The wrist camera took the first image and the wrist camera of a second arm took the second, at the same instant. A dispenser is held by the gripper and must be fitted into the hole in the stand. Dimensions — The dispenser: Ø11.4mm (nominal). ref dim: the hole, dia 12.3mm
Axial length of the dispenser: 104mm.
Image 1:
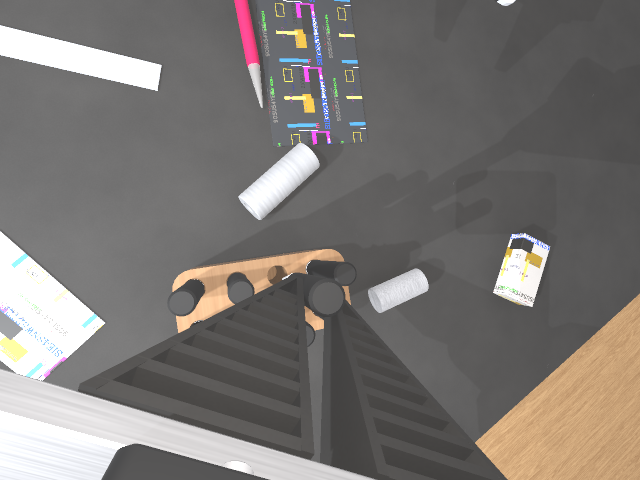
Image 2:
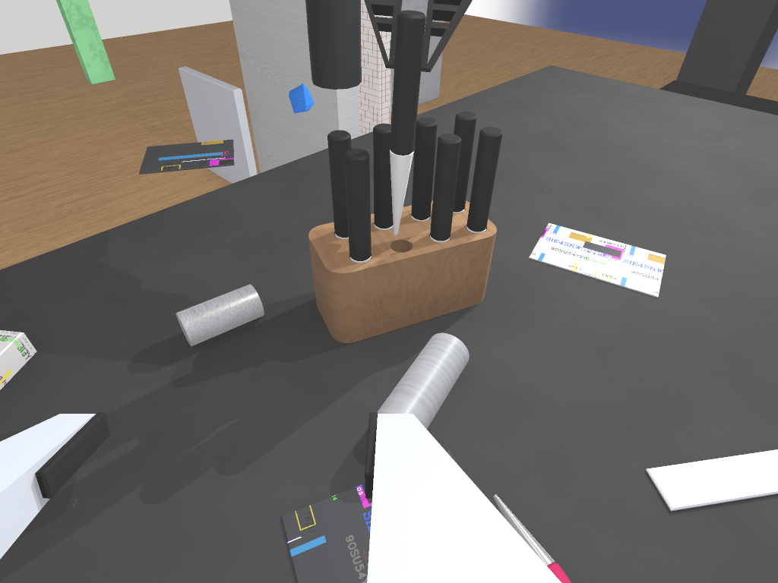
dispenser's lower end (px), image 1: (283, 279)
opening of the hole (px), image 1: (277, 275)
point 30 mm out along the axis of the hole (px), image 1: (285, 278)
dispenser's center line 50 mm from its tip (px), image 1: (298, 285)
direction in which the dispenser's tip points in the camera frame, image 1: [-0.23, 0.06, 0.97]
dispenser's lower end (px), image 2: (395, 233)
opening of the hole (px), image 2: (401, 245)
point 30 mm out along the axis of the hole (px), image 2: (403, 196)
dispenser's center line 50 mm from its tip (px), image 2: (402, 144)
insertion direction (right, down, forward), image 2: [-0.02, 0.77, 0.64]
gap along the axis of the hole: 7 mm
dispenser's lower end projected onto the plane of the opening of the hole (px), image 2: (395, 244)
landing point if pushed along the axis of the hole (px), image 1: (282, 278)
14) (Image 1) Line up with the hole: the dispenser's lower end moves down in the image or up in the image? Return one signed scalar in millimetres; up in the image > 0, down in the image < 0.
2
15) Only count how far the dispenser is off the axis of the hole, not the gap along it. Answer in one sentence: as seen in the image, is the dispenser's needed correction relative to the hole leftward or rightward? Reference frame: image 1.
Its needed correction is leftward.
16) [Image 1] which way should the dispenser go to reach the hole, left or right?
left
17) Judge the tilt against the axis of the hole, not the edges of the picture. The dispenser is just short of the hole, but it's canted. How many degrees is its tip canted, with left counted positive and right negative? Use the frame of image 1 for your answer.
-2°
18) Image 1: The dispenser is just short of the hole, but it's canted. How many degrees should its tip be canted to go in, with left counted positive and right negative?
+2°
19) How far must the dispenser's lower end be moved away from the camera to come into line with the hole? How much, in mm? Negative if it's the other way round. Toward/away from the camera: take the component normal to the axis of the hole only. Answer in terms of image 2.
-1
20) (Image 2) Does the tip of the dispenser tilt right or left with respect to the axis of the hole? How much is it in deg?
left, 2 degrees
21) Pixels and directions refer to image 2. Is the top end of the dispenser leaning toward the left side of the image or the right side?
Right side
